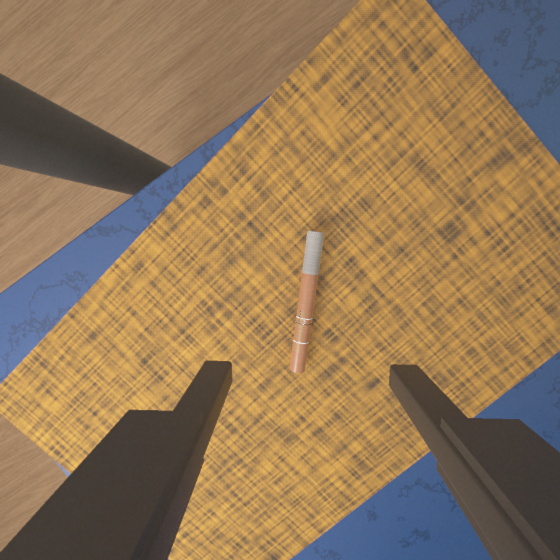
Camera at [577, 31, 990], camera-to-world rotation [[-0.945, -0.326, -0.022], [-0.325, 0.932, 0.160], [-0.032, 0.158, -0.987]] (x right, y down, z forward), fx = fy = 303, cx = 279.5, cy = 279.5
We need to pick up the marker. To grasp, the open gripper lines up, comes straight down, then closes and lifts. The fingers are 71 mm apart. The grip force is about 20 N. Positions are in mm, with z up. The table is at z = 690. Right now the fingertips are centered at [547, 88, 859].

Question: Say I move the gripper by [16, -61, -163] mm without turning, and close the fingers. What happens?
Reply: It's held firmly, and lifts cleanly.

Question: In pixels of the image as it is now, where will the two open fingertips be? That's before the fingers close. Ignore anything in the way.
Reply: [267, 232] and [341, 233]

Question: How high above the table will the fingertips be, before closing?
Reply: 7 mm

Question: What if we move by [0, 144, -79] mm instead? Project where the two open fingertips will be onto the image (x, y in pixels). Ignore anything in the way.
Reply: [196, 486] and [286, 489]

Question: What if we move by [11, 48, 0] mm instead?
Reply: [182, 450] and [329, 455]

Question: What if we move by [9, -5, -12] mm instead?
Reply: [222, 346] and [365, 349]
